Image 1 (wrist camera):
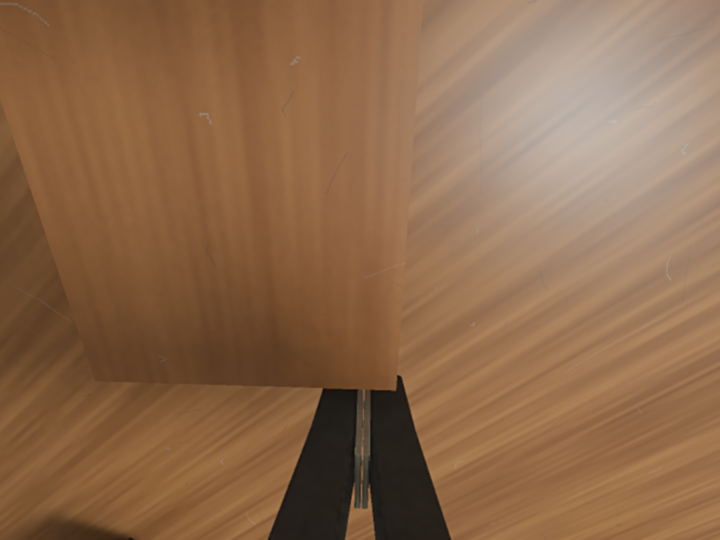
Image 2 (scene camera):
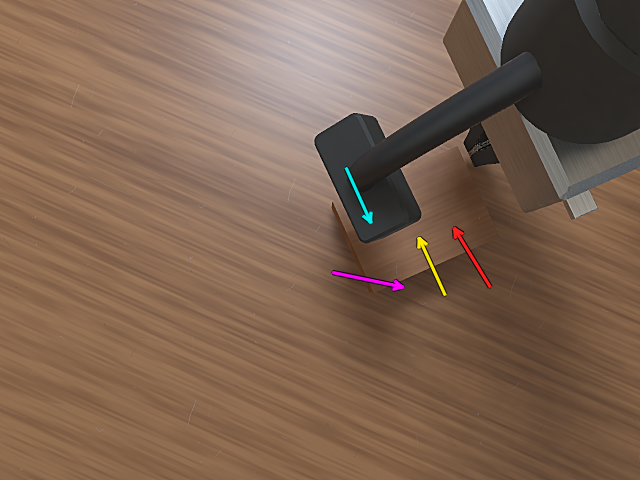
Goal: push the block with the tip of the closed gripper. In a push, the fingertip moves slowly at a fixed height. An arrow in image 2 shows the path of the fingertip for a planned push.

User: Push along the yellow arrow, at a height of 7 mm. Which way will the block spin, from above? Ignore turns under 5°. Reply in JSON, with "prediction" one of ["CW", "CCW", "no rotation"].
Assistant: {"prediction": "no rotation"}
